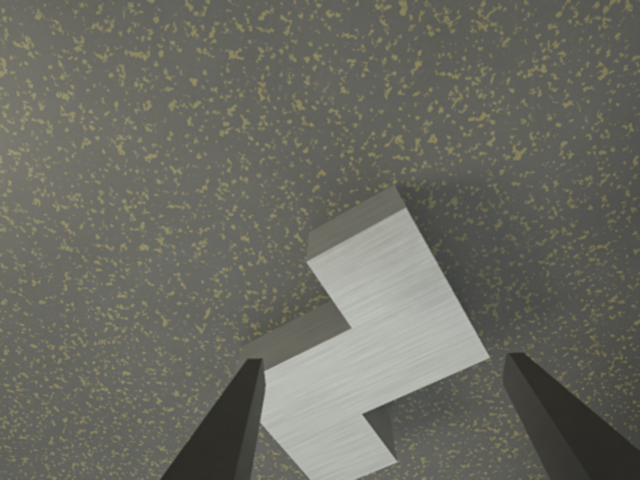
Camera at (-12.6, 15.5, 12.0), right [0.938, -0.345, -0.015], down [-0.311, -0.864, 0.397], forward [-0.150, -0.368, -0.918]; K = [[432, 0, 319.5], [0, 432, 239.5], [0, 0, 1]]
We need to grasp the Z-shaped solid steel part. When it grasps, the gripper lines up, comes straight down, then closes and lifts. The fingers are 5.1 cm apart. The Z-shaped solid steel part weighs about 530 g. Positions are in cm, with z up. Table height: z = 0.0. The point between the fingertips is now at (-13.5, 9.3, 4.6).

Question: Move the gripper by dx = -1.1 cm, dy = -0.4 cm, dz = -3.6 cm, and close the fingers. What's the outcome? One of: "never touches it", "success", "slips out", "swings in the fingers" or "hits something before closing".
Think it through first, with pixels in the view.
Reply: Open fingertips: (251, 308) and (422, 304)
Their height above the table: 1.0 cm
Way in: a finger hits the Z-shaped solid steel part at (430, 312).
Answer: hits something before closing

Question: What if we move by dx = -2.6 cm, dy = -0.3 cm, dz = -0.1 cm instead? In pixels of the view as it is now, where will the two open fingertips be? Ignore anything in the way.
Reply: (168, 408) and (391, 404)

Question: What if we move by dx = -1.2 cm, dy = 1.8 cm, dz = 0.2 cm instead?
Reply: (172, 328) and (428, 322)
